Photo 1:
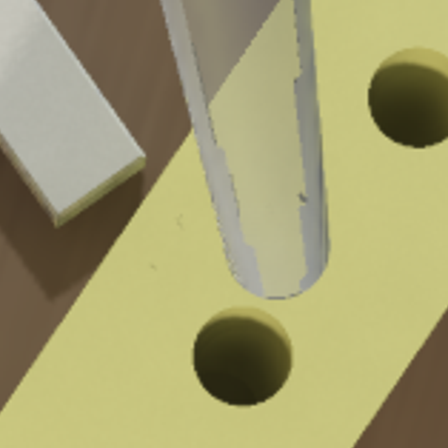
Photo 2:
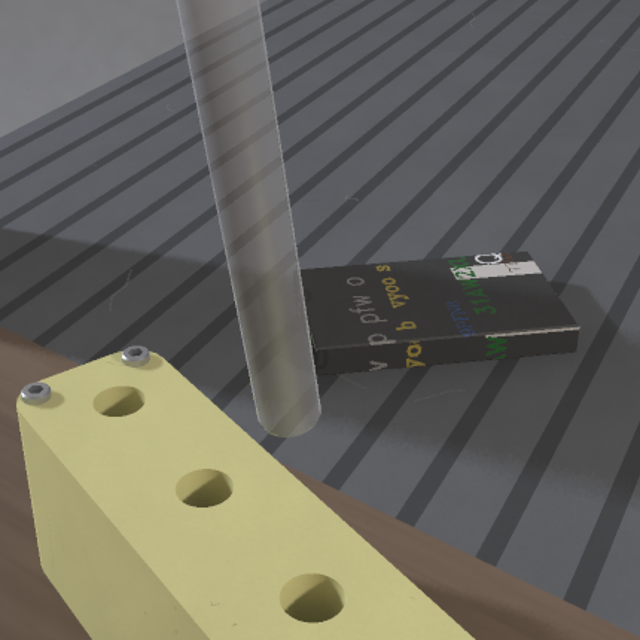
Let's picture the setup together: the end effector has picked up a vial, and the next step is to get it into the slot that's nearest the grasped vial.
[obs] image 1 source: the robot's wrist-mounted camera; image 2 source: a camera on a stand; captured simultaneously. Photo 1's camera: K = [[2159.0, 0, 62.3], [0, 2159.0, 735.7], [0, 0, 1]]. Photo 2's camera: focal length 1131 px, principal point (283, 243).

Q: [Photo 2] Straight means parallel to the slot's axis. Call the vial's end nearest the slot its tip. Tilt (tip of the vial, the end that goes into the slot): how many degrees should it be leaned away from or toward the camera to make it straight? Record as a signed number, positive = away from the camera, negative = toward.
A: -6°
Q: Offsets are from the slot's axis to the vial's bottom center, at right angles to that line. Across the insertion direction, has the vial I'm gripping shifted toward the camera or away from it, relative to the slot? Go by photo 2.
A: It has shifted away from the camera.
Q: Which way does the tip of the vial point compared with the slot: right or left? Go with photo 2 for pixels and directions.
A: Right
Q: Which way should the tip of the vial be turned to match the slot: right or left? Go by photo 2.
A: Left
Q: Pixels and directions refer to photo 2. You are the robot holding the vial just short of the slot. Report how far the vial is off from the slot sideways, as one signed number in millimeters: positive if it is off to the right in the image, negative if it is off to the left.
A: -3.5 mm
